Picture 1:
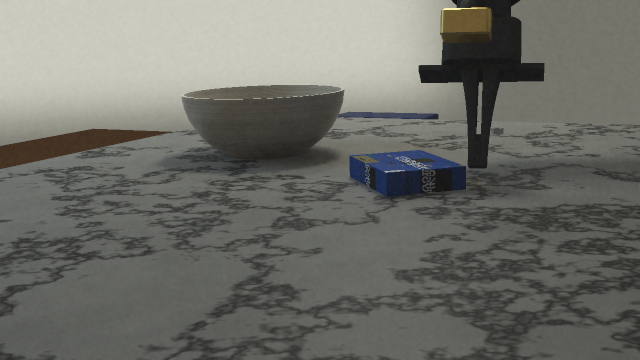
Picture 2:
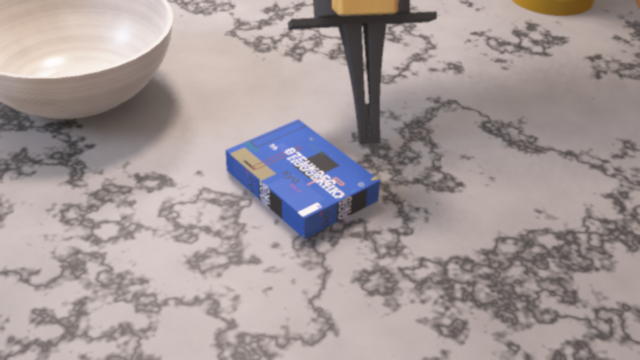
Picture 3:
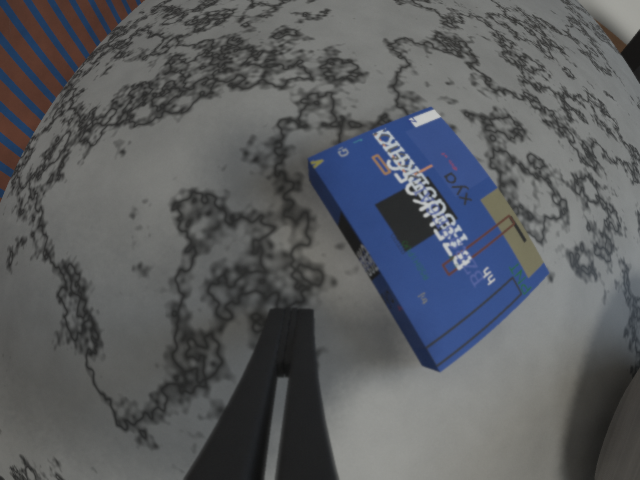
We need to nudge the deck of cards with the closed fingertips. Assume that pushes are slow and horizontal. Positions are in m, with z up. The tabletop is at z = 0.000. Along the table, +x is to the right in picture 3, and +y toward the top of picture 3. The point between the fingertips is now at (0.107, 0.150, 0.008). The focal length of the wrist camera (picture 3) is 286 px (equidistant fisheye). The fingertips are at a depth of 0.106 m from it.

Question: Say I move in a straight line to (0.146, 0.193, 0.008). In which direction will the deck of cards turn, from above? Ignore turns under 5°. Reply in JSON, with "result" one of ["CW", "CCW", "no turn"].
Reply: {"result": "CW"}
